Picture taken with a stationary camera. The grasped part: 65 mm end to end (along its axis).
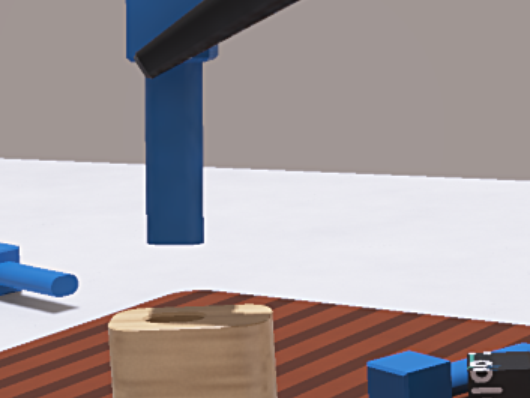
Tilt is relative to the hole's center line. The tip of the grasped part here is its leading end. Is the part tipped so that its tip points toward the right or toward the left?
Its tip points toward the left.

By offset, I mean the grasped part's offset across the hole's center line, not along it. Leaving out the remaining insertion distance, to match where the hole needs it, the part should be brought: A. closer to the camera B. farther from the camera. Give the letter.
A

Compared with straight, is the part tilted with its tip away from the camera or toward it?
It's tilted with its tip toward the camera.

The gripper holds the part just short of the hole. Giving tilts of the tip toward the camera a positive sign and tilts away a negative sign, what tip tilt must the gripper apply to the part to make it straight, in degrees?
-4°

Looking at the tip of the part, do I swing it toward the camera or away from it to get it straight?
Away

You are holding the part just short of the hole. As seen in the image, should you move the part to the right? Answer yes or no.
No
